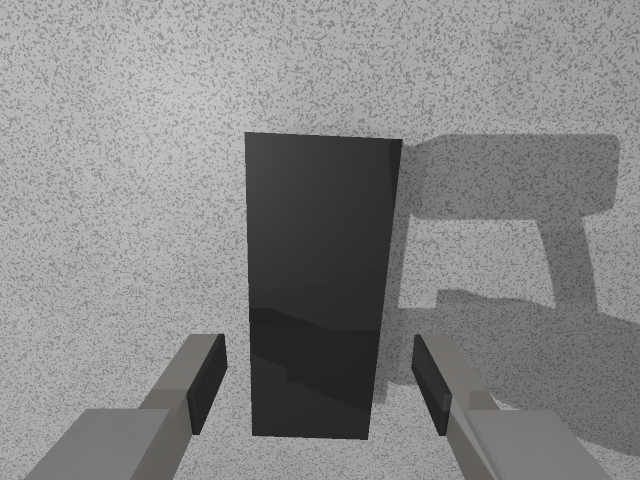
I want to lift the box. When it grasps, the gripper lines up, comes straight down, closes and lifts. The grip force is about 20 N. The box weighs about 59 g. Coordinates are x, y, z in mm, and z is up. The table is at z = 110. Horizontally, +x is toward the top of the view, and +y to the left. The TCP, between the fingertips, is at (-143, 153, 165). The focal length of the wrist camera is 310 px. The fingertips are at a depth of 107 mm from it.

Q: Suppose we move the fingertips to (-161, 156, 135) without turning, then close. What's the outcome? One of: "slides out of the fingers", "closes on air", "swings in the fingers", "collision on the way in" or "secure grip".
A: secure grip

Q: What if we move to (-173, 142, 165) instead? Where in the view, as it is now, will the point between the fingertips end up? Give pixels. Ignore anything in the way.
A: (349, 419)

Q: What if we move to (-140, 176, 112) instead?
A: (273, 278)

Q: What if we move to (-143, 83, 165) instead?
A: (522, 350)
